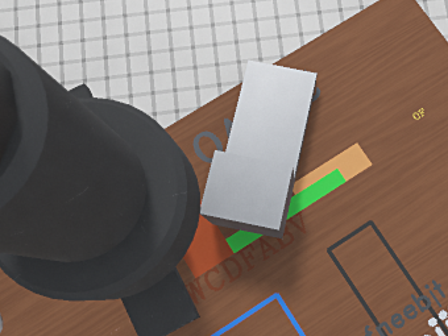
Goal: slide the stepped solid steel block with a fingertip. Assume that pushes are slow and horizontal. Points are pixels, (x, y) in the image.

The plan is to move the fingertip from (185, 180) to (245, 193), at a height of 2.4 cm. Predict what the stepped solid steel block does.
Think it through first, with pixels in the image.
In the image, it goes mostly right.
The center of mass is at (259, 165). Projected to the push's height, it's at (257, 161).
The push's line passes below the center of mass.
Pushing right, below the center of mass, turns it counterclockwise.
Answer: It slides, and turns counterclockwise by about 25° (seen from above).
